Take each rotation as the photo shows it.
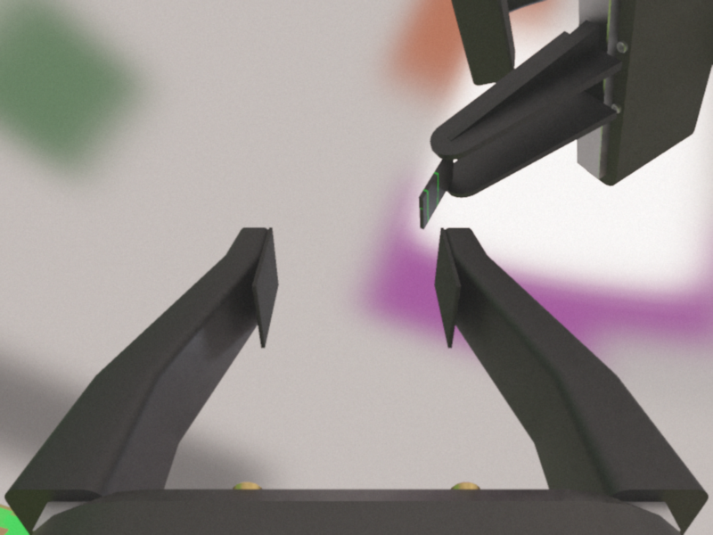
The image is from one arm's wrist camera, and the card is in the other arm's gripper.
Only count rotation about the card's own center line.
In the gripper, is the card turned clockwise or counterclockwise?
Clockwise
